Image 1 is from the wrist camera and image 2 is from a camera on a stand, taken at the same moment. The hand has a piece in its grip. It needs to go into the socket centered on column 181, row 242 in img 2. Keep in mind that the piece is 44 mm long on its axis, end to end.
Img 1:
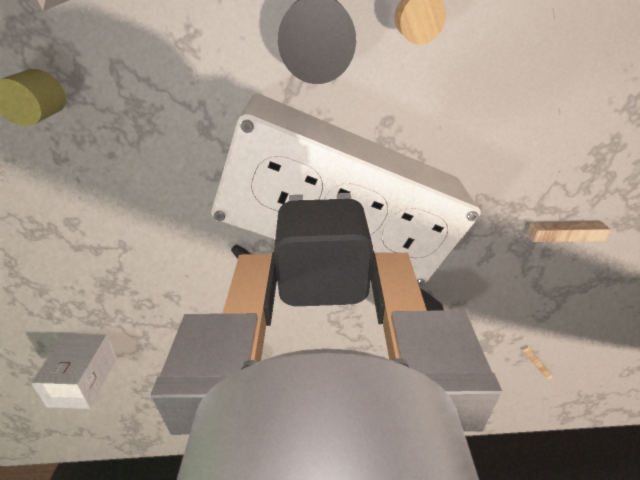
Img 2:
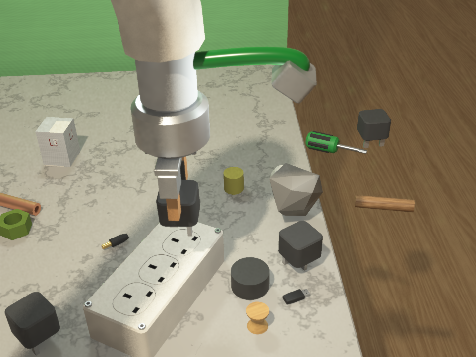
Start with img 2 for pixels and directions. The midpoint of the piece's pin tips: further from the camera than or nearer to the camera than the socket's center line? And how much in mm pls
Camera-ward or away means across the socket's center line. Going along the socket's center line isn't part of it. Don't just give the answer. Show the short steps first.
Img 2: tip at (181, 226), socket at (181, 242)
Img 1: tip at (320, 214), socket at (287, 187)
Let g be the gap along the axis, d the offset away from img 2's camera, and s the offset to the right in img 2
s ≈ 1.9 mm
In img 2 it looks 15.4 mm out along the axis: 0.74 g + 0.67 d = 15.4
In img 1 it looks 17.5 mm across the axis (right is positive): -0.92 d - 0.38 s = 17.5
Solving: g = 38.7 mm, d = -19.8 mm
Answer: 19.8 mm nearer
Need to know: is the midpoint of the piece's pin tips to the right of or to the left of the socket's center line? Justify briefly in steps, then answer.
Tip at (181, 226), socket at (181, 242)
Gap along the axis ≈ 38.7 mm
Pushed straight in, it lands at (184, 255)
Its miss has a component of 1.9 px to the right
Scale that way ≈ 0.99 px/mm
Offset = 1.9 / 0.99 = 1.9 mm
Answer: Right
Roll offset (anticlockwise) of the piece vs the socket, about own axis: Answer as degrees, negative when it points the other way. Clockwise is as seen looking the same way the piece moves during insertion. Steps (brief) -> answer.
Across its tip, its midline runs from (170, 226) to (193, 226)
Matched to the socket, that would run from (171, 222) to (192, 229)
So it's rolled about 24° anticlockwise
Answer: 24
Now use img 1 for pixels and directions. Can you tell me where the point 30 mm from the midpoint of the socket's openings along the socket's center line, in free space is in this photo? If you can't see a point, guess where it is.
(283, 215)
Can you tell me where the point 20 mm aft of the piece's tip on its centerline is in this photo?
(321, 239)
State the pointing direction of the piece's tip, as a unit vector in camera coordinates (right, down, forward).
[-0.03, -0.60, 0.80]
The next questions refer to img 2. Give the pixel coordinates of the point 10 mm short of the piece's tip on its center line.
(180, 218)
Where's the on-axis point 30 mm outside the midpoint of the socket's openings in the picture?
(179, 220)
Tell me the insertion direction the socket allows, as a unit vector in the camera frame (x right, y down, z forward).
[0.02, 0.80, 0.60]
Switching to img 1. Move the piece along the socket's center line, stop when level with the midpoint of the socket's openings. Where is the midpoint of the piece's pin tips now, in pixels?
(320, 178)
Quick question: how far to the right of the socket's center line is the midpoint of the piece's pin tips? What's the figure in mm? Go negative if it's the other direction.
18.2
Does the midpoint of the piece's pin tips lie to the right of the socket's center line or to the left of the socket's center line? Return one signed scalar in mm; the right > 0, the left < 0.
18.2
